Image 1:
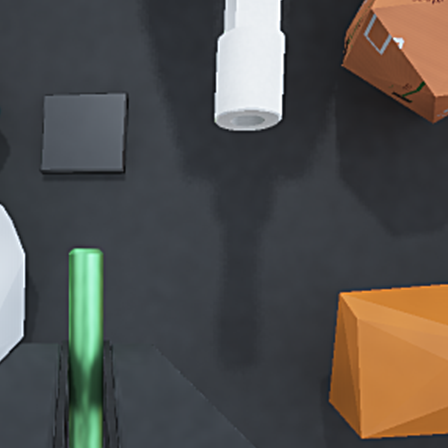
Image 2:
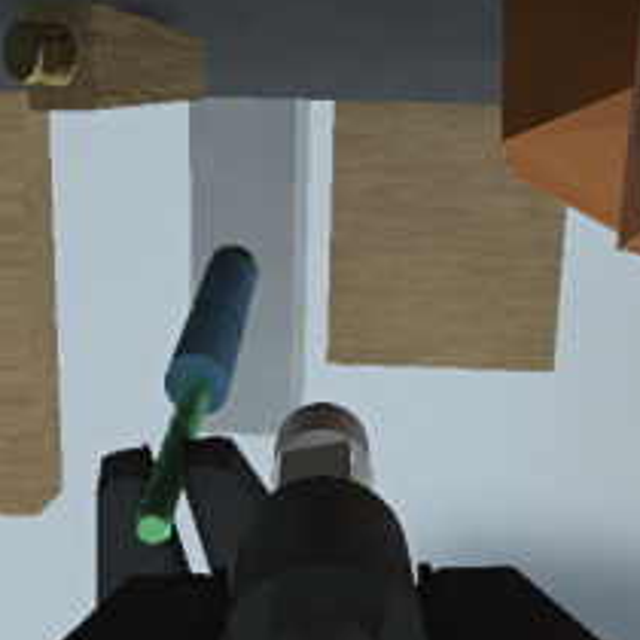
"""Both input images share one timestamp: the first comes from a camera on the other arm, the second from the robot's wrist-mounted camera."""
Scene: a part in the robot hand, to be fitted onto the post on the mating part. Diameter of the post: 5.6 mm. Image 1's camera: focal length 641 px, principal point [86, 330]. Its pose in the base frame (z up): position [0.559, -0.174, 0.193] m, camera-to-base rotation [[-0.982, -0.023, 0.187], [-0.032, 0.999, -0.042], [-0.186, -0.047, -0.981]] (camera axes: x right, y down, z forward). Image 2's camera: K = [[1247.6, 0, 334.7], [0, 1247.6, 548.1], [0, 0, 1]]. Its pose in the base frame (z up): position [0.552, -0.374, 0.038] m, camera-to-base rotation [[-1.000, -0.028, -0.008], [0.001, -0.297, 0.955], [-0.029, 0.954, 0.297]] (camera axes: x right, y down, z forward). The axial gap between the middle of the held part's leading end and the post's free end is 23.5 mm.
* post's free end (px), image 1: [86, 249]
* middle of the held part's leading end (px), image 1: [247, 120]
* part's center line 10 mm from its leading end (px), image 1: [249, 66]
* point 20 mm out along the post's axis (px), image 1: [86, 120]
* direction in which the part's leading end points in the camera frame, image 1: [-0.04, 1.00, -0.01]
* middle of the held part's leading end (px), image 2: [321, 447]
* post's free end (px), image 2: [152, 529]
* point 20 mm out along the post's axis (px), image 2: [132, 592]
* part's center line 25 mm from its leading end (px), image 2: [322, 505]
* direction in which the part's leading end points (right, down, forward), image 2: [-0.01, -0.33, 0.94]
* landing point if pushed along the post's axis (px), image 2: [324, 385]
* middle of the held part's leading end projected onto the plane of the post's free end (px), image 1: [243, 249]

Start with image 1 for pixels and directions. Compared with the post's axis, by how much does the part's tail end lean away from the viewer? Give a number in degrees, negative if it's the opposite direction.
8

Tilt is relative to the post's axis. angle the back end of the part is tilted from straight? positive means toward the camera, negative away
-8°

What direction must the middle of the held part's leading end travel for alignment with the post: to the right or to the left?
left

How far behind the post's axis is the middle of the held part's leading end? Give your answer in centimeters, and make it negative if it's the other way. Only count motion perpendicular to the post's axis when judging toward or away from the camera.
2.23

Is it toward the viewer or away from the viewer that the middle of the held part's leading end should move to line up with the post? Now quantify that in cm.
2.23 cm toward
